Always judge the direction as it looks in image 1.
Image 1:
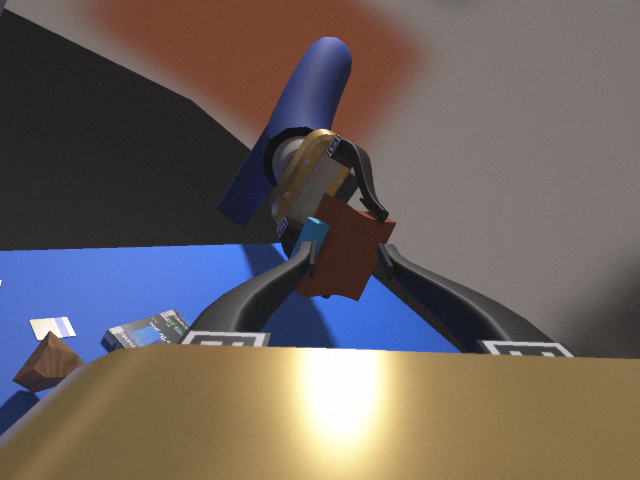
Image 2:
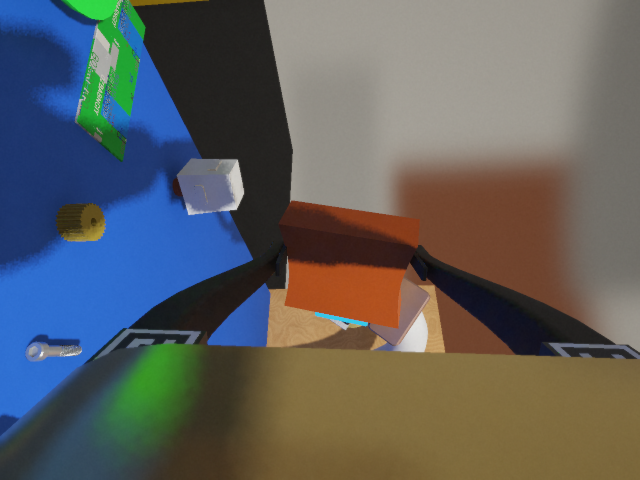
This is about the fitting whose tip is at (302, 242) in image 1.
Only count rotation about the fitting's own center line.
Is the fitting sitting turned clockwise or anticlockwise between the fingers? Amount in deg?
Anticlockwise, 12 deg
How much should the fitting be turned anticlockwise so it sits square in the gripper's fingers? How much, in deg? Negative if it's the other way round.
-12
